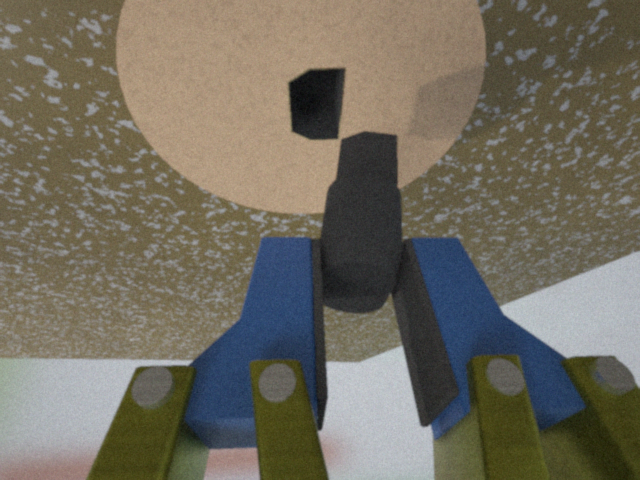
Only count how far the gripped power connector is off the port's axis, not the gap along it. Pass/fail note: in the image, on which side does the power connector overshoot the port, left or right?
Right
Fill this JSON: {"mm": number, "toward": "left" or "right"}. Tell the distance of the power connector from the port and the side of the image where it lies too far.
{"mm": 10.5, "toward": "right"}
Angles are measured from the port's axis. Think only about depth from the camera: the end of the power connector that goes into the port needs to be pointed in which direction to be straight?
Toward the camera
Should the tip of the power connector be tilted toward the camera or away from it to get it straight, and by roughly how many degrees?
Toward the camera, 5°
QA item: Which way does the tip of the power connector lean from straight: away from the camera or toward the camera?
The tip leans 5° away from the camera.
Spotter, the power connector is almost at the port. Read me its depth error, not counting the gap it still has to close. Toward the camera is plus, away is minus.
-8.8 mm
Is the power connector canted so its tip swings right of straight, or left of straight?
Right
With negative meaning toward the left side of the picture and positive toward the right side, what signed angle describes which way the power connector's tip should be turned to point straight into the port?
-9°
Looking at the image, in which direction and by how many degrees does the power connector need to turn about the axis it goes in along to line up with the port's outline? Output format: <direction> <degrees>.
counterclockwise 2
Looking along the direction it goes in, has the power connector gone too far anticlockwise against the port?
No
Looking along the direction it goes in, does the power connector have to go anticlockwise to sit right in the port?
Yes
